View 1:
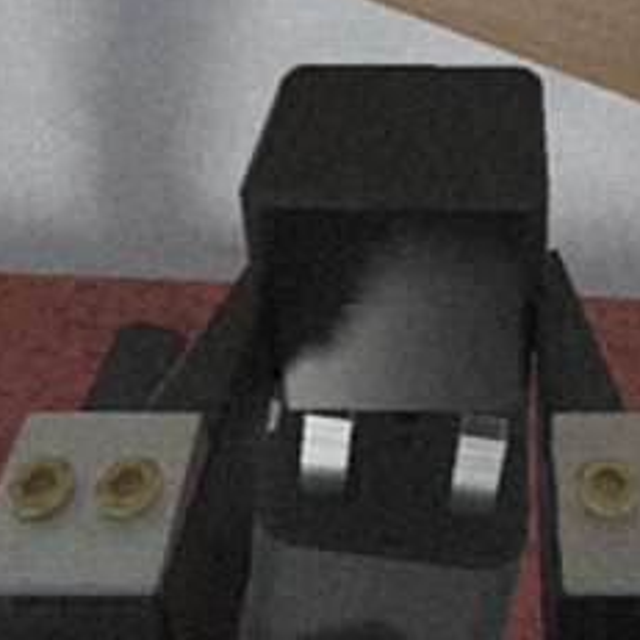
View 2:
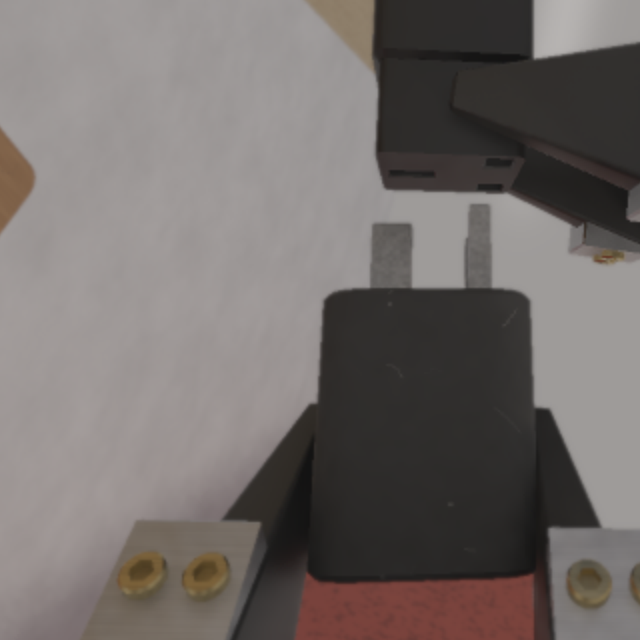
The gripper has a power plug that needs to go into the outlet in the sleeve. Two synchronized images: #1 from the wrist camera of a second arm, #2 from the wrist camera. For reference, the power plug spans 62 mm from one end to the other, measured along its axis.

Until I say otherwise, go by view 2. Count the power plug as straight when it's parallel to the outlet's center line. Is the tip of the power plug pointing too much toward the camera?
No

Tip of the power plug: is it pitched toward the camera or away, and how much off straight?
Away, 8°

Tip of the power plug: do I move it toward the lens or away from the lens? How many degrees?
Toward the lens, 8°

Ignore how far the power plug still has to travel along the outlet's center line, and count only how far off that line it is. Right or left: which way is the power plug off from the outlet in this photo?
It's off to the left.

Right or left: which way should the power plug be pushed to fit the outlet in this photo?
It should be pushed to the right.
